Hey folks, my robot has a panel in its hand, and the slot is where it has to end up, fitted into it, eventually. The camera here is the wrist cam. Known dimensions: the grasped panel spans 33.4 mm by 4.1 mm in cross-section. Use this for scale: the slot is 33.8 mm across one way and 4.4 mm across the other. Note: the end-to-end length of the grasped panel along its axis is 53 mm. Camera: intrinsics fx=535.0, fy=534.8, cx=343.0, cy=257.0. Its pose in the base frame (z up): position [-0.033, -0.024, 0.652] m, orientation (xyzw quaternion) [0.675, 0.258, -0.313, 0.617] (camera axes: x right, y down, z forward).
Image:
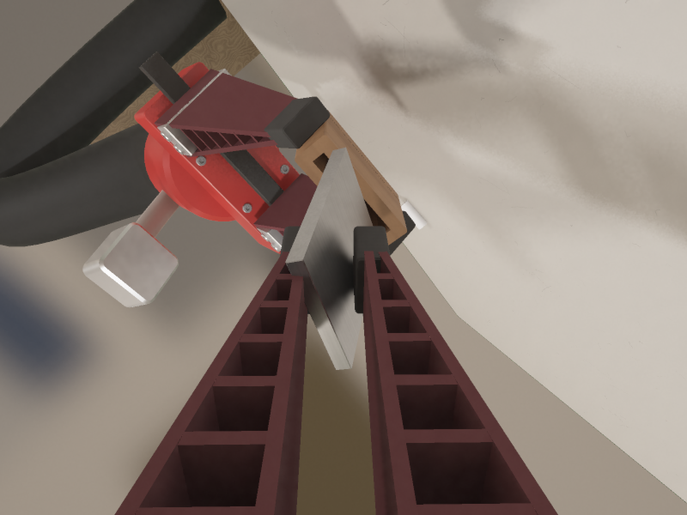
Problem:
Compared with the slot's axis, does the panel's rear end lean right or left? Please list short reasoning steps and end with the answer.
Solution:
Leading end at [356, 198]
50 mm back along its center line: [323, 309]
If it were straight, that would be at [365, 289]
The difference has a component of 43.5 px left
At about 4.43 px/mm, that's 43.5 / 4.43 = 9.8 mm
Its rear end leans asin(9.8 / 50) = 11° that way, so its leading end points right
Answer: left
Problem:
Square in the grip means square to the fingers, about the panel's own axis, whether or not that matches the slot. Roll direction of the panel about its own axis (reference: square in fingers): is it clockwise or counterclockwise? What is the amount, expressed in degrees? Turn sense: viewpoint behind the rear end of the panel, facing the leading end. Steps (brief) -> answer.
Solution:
Across its leading end, its midline runs from [350, 199] to [363, 196]
Square in the fingers, that would run from [350, 197] to [363, 198]
So it's rolled about 19° counterclockwise
Answer: counterclockwise, 19°
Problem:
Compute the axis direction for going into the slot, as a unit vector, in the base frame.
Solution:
[-0.47, -0.81, -0.36]
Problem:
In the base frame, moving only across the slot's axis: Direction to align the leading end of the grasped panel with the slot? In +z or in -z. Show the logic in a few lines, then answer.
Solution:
Move right ≈ -1.1 mm, along [0.61, 0.00, -0.79]
Move away from the camera ≈ 2.0 mm, along [0.64, -0.59, 0.49]
z: -1.1 × -0.79 + 2.0 × 0.49 = 1.8 mm
Answer: +z
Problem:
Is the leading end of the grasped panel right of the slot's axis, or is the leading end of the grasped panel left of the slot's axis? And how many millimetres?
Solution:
right, 1.1 mm
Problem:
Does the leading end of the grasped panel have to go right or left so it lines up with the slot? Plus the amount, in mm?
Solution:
left, 1.1 mm
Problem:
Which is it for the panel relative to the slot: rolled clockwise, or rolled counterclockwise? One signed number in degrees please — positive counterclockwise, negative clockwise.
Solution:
-21
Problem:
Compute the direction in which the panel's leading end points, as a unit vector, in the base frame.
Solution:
[-0.41, -0.72, -0.56]
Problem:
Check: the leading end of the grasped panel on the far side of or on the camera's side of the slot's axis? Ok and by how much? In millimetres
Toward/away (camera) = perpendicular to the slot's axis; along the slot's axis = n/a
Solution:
camera's side, 2.0 mm
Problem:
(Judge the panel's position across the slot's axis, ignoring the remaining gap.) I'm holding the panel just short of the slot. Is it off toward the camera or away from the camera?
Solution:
It's off toward the camera.
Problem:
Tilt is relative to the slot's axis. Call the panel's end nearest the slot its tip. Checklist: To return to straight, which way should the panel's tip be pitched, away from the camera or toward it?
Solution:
The tip should be pitched 6° away from the camera.
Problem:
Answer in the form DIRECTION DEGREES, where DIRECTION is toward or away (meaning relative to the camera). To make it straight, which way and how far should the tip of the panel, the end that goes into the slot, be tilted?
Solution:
away 6
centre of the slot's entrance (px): [353, 196]
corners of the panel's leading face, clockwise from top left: [332, 150], [346, 147], [378, 241], [366, 243]
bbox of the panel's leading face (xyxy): [332, 147, 378, 243]
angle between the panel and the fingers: 13°
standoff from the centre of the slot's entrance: 5.6 mm
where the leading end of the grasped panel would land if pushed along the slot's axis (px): [356, 190]
